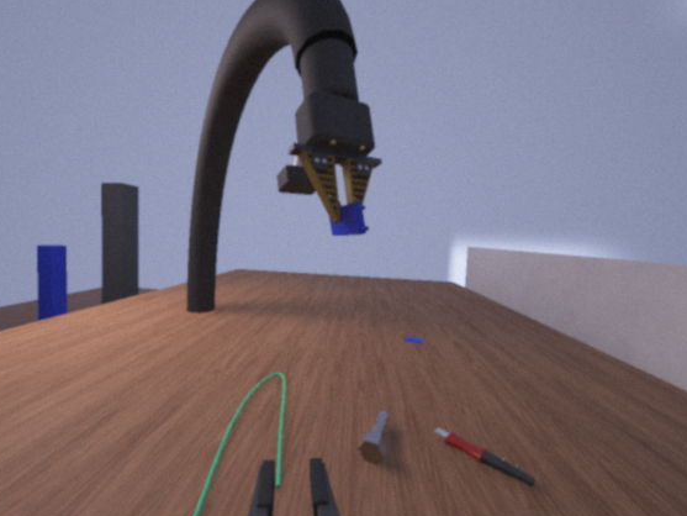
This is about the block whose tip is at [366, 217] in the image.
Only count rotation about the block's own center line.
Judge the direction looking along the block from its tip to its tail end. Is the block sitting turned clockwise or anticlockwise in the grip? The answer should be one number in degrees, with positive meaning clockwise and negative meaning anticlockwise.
-14
